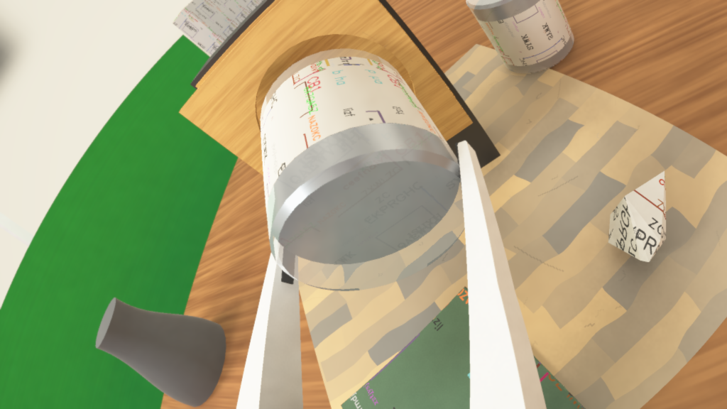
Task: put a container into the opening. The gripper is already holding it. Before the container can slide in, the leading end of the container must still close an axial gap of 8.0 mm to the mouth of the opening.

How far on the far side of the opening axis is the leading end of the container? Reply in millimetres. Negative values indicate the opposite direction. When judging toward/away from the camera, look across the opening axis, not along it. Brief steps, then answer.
Leading end at (336, 116), opening at (336, 112)
Gap along the axis ≈ 8.0 mm
Pushed straight in, it lands at (335, 107)
Its miss has a component of 4.8 px towards the camera
Scale that way ≈ 2.05 px/mm
Offset = 4.8 / 2.05 = 2.3 mm
Answer: -2.3
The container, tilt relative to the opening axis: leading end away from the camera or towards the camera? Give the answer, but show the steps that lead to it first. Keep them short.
Leading end at (336, 116)
50 mm back along its center line: (367, 205)
If it were straight, that would be at (344, 198)
The difference has a component of 11.0 px away from the camera
At about 2.43 px/mm, that's 11.0 / 2.43 = 4.5 mm
Its rear end leans asin(4.5 / 50) = 5° that way, so its leading end points towards the camera
Answer: towards
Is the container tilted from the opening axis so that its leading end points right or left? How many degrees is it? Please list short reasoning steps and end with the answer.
Leading end at (336, 116)
50 mm back along its center line: (367, 205)
If it were straight, that would be at (344, 198)
The difference has a component of 22.2 px right
At about 3.3 px/mm, that's 22.2 / 3.3 = 6.7 mm
Its rear end leans asin(6.7 / 50) = 8° that way, so its leading end points left
Answer: 8° left
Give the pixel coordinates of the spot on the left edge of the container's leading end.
(266, 130)
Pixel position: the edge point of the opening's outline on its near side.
(329, 34)
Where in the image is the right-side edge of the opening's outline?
(416, 105)
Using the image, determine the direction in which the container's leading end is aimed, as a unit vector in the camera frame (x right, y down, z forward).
[-0.24, -0.72, 0.65]
